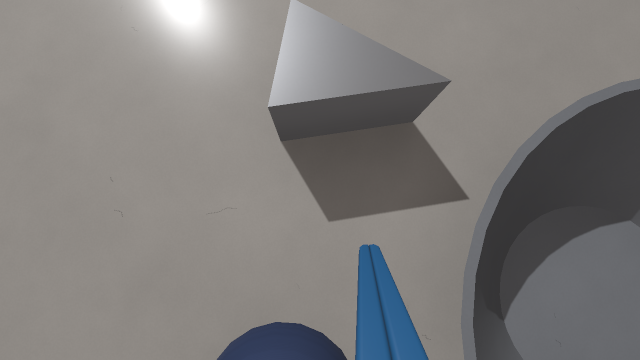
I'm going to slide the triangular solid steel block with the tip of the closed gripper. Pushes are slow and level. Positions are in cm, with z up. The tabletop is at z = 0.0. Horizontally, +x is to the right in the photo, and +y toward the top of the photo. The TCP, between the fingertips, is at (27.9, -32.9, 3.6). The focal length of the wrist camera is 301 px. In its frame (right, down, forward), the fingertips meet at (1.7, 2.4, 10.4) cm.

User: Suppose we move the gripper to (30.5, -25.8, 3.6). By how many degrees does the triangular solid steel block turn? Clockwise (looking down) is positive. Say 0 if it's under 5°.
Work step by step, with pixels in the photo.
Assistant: The push goes from (368, 248) to (429, 59).
In the photo, it goes mostly up.
The center of mass is at (333, 87). Projected to the push's height, it's at (335, 69).
The push's line passes right of the center of mass.
Pushing up, right of the center of mass, turns it counterclockwise.
Answer: -19
